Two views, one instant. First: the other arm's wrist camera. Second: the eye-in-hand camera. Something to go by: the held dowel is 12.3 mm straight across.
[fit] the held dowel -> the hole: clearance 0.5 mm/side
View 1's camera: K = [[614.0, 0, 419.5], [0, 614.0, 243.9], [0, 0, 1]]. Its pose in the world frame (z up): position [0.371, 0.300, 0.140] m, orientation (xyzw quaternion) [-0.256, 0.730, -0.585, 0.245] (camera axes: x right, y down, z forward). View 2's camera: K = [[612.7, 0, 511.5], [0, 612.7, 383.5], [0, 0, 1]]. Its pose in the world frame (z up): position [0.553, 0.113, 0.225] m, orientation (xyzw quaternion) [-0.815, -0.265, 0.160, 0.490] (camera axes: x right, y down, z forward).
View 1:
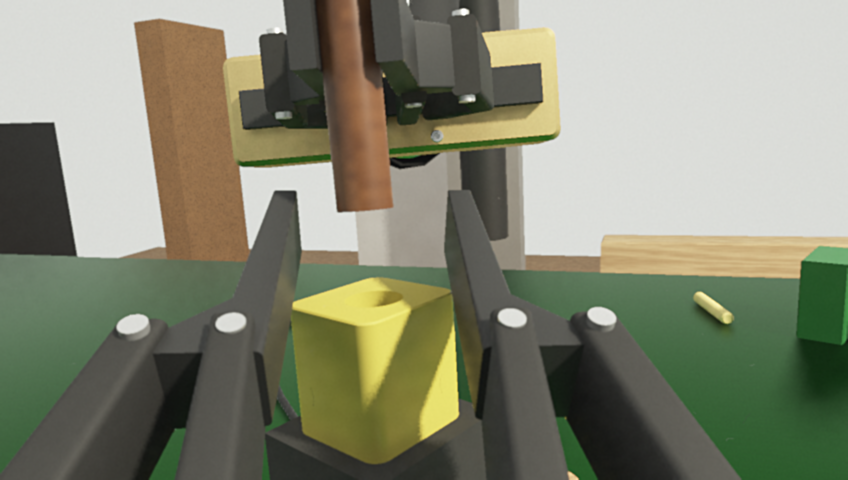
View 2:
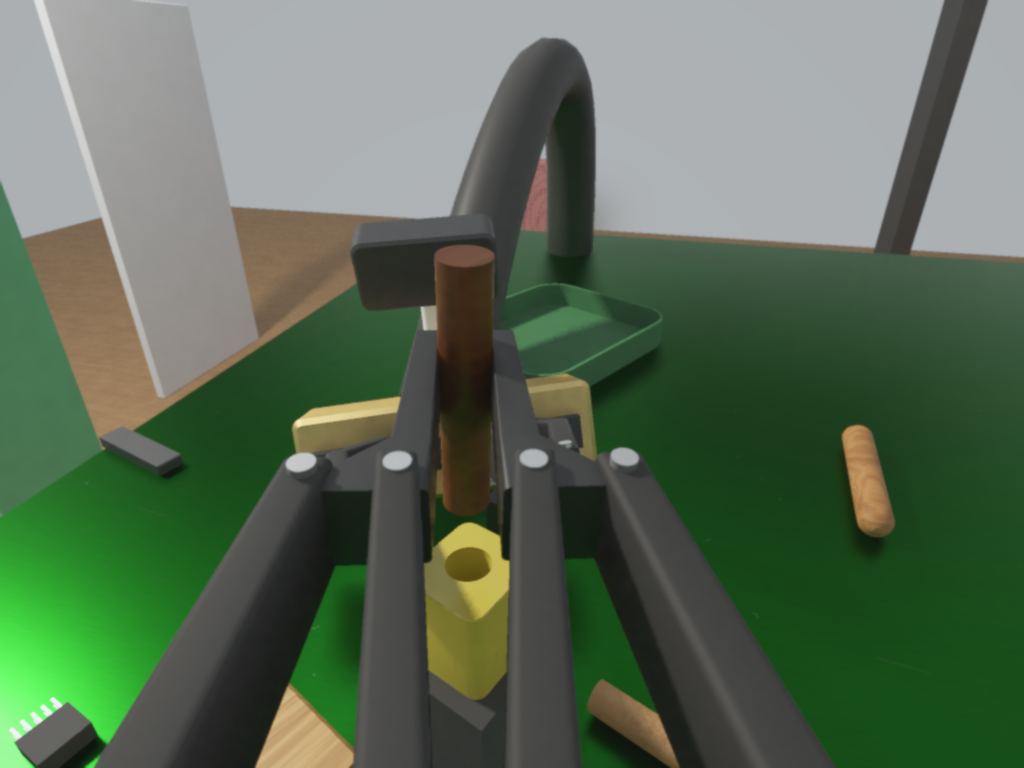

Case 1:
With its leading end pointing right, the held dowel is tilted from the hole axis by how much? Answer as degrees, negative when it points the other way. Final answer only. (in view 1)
1.1

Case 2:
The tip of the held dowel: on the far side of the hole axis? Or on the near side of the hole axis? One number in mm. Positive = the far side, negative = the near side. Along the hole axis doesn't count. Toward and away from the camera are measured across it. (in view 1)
-2.3

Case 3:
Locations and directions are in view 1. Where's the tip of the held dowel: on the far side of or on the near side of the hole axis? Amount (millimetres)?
near side, 2.3 mm

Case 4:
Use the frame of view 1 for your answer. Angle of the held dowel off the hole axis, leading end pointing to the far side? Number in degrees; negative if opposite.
-5.0

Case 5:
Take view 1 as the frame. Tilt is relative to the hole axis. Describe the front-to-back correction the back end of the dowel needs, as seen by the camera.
Leaning toward the camera

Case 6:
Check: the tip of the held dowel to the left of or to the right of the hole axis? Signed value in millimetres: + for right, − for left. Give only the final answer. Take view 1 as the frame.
-0.4

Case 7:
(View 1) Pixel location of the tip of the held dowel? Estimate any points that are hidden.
(365,209)

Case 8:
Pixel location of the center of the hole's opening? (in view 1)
(373,298)

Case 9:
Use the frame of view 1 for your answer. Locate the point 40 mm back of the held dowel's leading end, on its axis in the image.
(346,18)

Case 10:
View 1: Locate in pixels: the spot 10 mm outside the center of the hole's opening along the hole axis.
(370,255)

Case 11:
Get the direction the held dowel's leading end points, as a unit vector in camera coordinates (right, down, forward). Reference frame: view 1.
[0.09, 0.99, 0.11]

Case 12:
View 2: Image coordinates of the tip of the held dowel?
(466,499)

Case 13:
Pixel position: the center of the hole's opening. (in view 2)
(468,563)

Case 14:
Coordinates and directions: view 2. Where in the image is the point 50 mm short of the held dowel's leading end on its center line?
(465,331)

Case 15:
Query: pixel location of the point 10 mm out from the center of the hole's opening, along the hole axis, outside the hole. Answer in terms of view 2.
(467,536)

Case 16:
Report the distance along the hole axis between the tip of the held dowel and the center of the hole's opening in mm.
20.7 mm

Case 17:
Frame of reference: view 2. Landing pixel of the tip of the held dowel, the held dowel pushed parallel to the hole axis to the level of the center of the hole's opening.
(469,557)

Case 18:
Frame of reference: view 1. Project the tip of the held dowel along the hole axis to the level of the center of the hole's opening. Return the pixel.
(372,301)

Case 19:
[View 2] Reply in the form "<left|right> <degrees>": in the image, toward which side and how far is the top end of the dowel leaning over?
right 1.6

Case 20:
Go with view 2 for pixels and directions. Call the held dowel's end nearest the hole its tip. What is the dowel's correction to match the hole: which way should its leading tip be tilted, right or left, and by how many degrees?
Right, 1.6 degrees
